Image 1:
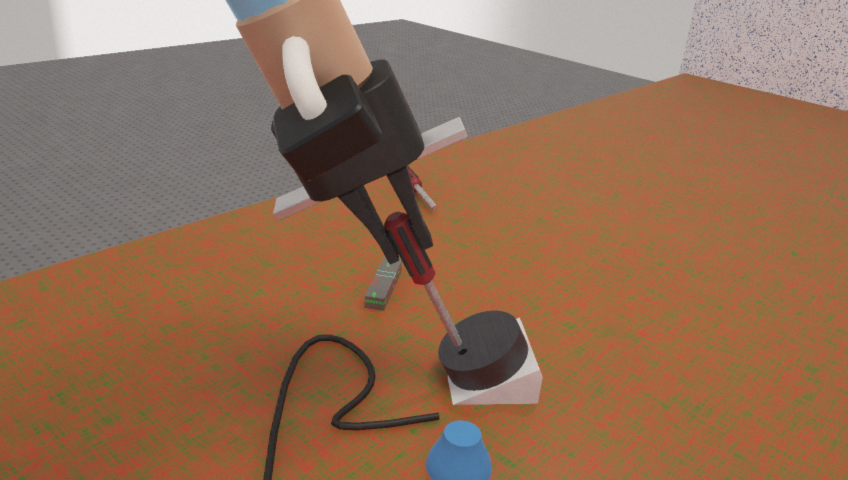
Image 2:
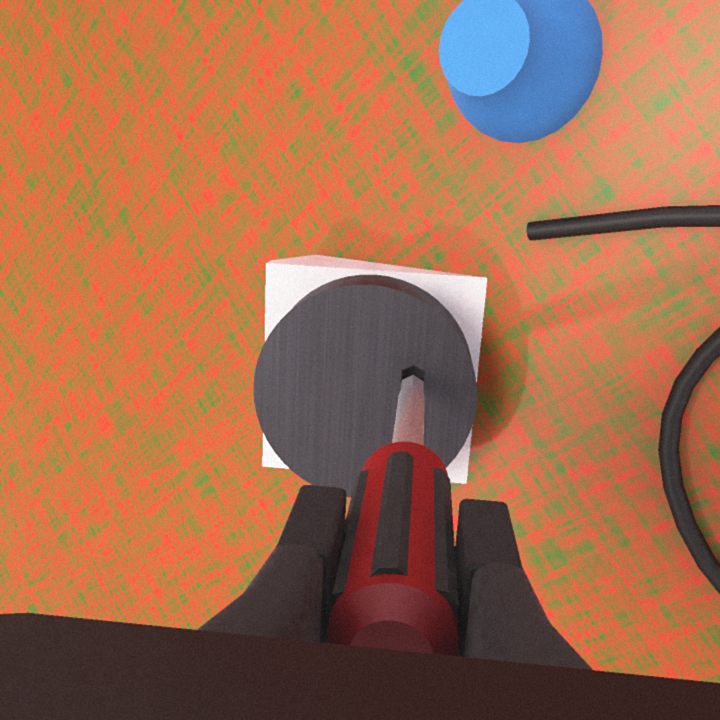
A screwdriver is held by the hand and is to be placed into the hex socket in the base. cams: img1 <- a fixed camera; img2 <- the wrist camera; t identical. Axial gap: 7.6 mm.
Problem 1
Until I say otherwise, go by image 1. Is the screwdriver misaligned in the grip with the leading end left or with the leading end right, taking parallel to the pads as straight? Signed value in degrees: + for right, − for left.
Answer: 0
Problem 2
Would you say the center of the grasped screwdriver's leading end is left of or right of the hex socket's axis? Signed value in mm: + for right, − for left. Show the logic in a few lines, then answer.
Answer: Leading end at (458, 343), hex socket at (462, 351)
Gap along the axis ≈ 7.6 mm
Pushed straight in, it lands at (462, 351)
Its miss has a component of 0.0 px left
Scale that way ≈ 1.41 px/mm
Offset = 0.0 / 1.41 = 0.0 mm
Answer: 0.0
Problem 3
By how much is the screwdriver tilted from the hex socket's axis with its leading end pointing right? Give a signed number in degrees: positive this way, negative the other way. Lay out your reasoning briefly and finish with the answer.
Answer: Leading end at (458, 343)
50 mm back along its center line: (430, 289)
If it were straight, that would be at (430, 289)
The difference has a component of 0.2 px right
At about 1.48 px/mm, that's 0.2 / 1.48 = 0.1 mm
Its back end leans asin(0.1 / 50) = 0° that way
Answer: 0
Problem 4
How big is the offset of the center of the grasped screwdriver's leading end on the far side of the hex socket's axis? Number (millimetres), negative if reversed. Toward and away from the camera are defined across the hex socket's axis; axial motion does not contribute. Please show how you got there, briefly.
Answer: Image 1: leading end at (458, 343), hex socket at (462, 351)
Image 2: leading end at (412, 386), hex socket at (412, 378)
Let g be the gap along the axis, d the offset away from image 1's camera, and s the offset to the right in image 1
s ≈ 0.0 mm
In image 1 it looks 6.1 mm out along the axis: 0.8 g + 0.59 d = 6.1
In image 2 it looks 2.2 mm out along the axis: 0.28 g + 0.95 d + 0.14 s = 2.2
Solving: g = 7.6 mm, d = 0.1 mm
Answer: 0.1
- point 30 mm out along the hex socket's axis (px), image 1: (446, 320)
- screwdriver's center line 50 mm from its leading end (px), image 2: (406, 459)
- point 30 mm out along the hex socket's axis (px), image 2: (410, 413)
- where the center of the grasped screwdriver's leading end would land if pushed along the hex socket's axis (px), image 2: (413, 378)
